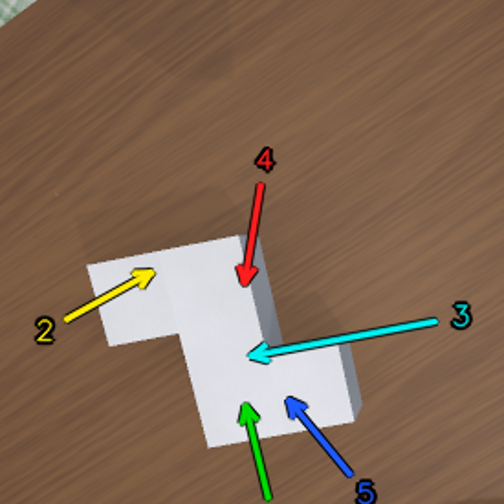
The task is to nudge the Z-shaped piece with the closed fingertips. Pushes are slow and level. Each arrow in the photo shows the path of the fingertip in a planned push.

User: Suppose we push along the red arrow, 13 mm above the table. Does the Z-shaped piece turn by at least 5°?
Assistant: No
